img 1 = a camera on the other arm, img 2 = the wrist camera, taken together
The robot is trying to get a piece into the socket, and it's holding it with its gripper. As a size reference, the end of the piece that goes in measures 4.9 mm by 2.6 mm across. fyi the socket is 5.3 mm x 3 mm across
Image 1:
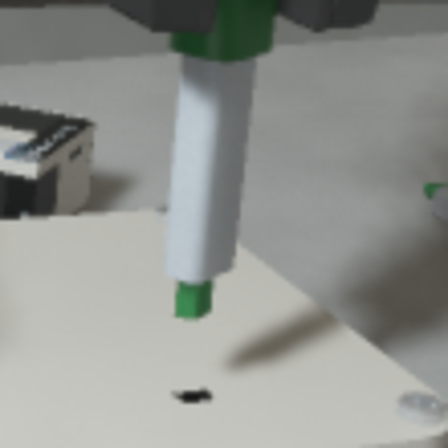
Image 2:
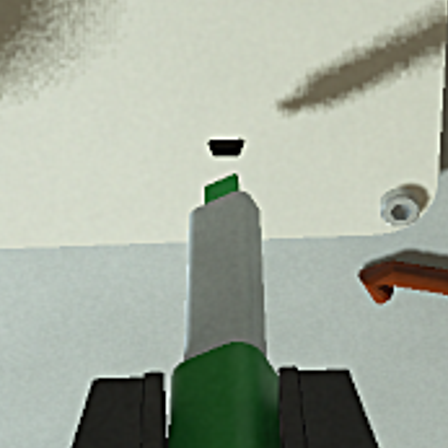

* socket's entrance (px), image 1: (194, 396)
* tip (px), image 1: (194, 313)
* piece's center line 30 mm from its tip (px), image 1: (218, 64)
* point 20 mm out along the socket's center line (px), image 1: (214, 240)
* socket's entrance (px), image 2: (226, 148)
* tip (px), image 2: (224, 186)
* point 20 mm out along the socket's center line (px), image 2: (231, 248)
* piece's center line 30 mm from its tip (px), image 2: (225, 366)
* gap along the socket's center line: 10.2 mm
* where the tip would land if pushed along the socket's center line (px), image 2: (222, 138)
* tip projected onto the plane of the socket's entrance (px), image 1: (184, 391)

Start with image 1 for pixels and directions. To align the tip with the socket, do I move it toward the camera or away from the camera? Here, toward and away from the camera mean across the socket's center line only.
toward

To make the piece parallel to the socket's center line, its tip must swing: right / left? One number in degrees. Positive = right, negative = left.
-1.2

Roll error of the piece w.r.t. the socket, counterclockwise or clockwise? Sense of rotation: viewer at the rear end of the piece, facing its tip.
counterclockwise

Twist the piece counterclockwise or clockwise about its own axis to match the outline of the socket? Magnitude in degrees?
clockwise, 27.1 degrees

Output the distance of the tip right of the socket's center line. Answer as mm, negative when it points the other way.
-1.3

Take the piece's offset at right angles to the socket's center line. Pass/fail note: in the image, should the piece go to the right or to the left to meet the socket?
To the right

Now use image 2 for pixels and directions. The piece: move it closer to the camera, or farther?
Farther
